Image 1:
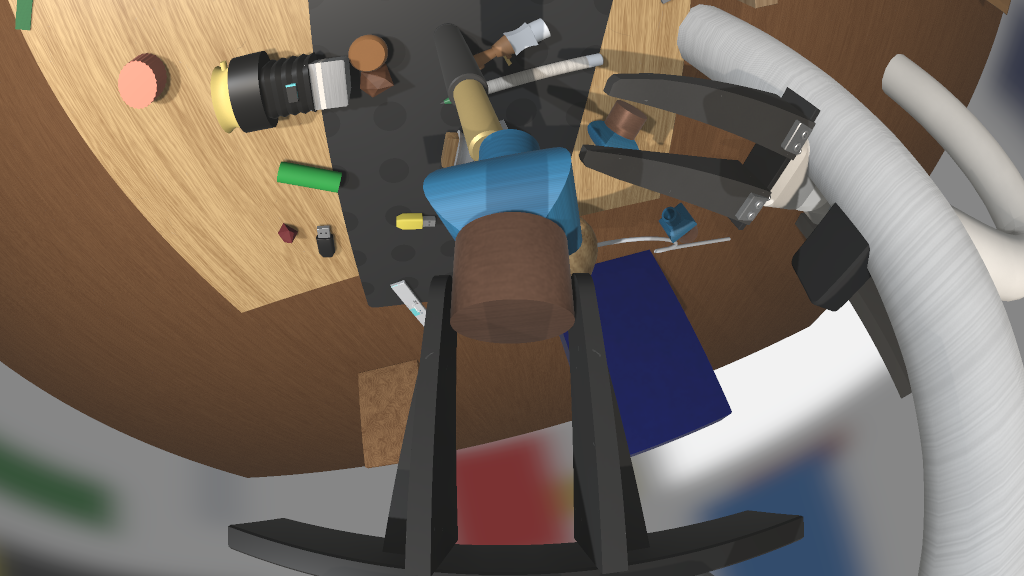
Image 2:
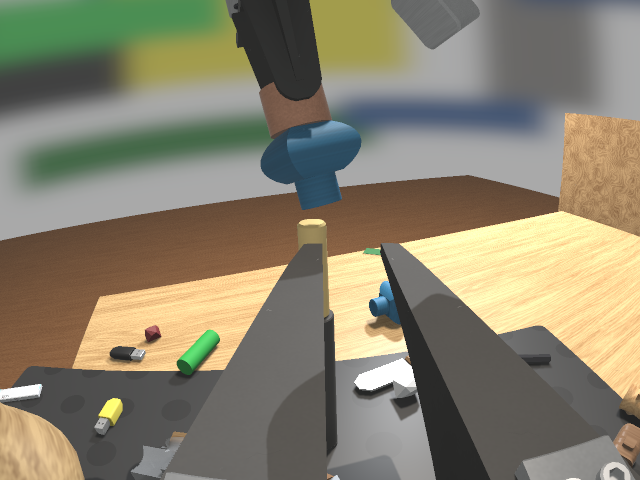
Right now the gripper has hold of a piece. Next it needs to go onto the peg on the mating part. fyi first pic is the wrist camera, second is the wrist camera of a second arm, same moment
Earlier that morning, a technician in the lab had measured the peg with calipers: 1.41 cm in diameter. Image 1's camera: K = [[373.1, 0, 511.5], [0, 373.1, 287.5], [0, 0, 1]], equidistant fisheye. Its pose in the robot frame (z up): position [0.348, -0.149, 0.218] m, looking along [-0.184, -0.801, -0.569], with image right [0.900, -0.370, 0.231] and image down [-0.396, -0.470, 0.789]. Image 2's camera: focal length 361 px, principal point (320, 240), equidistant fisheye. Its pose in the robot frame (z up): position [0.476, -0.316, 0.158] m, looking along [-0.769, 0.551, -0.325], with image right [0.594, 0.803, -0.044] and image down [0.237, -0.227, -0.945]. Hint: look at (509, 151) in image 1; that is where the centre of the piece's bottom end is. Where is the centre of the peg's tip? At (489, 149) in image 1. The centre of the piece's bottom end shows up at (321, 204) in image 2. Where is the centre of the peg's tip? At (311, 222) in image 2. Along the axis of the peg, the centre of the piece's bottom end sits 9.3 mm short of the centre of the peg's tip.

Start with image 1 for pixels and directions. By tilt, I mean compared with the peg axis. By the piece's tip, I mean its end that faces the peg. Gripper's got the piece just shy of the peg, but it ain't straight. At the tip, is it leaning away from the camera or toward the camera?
Toward
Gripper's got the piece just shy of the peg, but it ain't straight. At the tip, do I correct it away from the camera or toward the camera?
Away
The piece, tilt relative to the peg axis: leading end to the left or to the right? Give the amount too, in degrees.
right, 15 degrees
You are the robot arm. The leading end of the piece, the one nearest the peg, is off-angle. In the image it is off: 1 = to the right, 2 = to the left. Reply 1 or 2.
1
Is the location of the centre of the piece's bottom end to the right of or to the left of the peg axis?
right
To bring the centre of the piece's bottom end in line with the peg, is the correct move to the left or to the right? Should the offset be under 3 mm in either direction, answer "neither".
left
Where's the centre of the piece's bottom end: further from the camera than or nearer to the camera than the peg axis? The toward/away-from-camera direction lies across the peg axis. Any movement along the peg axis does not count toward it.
nearer
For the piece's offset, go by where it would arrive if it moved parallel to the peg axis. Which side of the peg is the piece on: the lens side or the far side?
the lens side
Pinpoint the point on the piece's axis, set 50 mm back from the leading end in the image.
(512, 293)
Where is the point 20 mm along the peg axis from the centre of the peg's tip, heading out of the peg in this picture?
(501, 183)
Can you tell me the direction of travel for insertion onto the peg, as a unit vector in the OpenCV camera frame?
[-0.23, -0.79, 0.57]
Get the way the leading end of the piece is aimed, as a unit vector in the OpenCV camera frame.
[-0.01, -0.90, 0.44]
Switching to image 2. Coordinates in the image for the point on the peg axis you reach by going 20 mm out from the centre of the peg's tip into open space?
(309, 181)
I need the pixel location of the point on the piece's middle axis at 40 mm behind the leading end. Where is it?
(299, 122)
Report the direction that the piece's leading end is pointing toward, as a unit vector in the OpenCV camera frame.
[0.26, 0.95, 0.15]
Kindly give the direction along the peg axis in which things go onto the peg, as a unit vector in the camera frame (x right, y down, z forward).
[0.04, 0.94, 0.32]
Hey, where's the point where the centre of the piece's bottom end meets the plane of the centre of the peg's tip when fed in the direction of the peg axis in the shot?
(322, 223)
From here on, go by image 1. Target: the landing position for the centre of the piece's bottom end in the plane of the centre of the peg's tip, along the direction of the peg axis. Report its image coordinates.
(503, 137)
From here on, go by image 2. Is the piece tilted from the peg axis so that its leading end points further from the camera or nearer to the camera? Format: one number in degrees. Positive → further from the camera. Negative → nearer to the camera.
-10
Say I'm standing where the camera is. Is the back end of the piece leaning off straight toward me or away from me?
Away
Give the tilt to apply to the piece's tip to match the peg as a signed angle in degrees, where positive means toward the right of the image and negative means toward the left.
-12°
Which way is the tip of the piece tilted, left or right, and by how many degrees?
Right, 12 degrees
